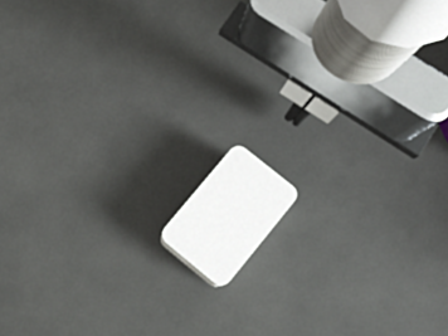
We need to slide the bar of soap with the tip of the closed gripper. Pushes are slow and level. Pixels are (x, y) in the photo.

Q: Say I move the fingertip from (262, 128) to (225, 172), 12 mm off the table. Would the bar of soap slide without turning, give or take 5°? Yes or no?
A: No
